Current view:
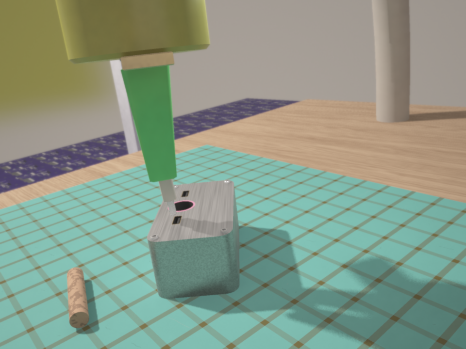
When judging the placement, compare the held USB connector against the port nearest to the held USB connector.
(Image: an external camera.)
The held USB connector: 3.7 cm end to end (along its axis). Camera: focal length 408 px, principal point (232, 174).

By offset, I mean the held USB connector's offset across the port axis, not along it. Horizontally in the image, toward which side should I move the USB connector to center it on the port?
The right.
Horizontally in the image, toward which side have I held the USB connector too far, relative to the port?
The left.
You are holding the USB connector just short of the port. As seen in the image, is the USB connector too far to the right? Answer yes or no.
No
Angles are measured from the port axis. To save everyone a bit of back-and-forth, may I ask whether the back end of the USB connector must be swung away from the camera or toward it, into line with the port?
Away
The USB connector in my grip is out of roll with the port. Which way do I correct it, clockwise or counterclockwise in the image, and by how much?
Clockwise, by 15°.
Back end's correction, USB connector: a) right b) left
a
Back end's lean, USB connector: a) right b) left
b
